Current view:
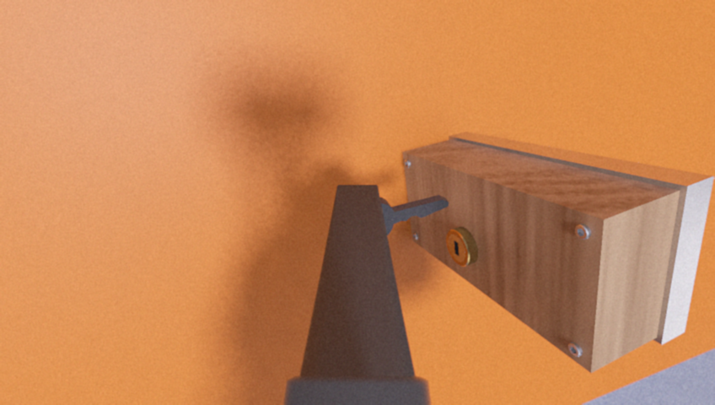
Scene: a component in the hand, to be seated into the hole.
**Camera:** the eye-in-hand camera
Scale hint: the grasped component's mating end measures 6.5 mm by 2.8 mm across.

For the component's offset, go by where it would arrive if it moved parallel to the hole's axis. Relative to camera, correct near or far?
Far

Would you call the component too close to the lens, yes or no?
Yes

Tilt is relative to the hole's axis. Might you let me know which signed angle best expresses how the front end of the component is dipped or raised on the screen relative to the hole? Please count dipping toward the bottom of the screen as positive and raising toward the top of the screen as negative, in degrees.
+3°

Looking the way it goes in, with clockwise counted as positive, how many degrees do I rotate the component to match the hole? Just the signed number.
-23
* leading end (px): [446, 202]
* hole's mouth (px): [456, 248]
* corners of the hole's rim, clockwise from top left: [454, 240], [458, 242], [459, 256], [455, 253]
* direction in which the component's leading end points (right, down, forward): [0.94, -0.23, 0.24]
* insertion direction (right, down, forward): [0.92, -0.27, 0.30]
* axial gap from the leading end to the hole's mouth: 13.0 mm
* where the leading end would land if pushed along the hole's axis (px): [475, 192]
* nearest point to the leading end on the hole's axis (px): [431, 257]
